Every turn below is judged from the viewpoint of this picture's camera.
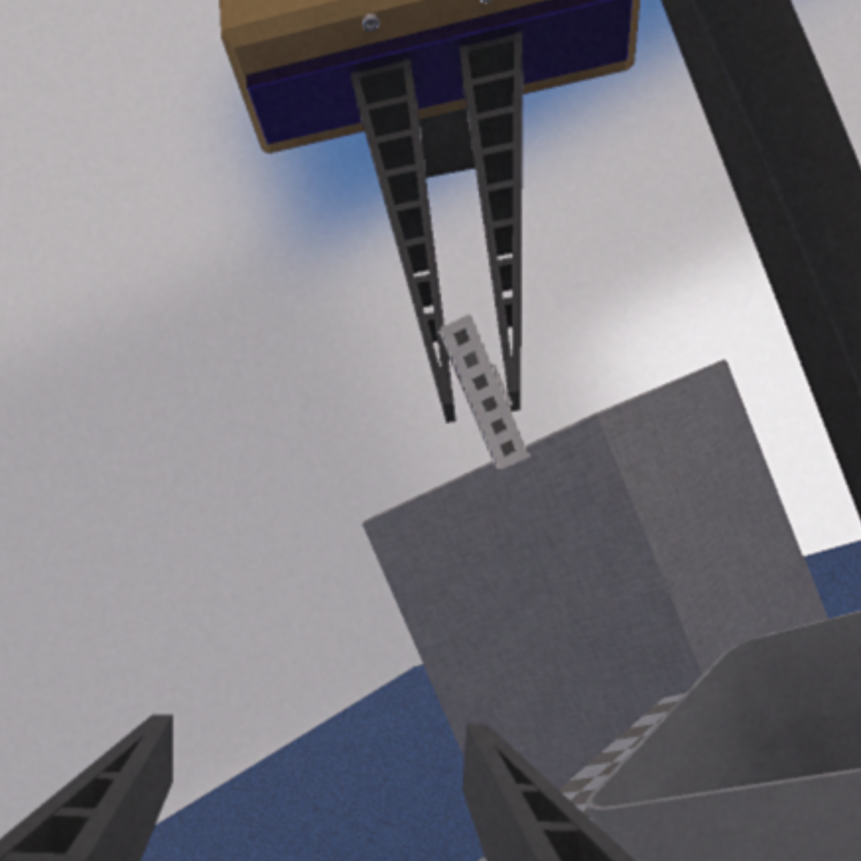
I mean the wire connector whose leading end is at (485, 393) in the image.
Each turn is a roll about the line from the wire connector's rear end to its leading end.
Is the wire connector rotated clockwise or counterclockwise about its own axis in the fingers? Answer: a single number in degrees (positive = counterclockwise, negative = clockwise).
15
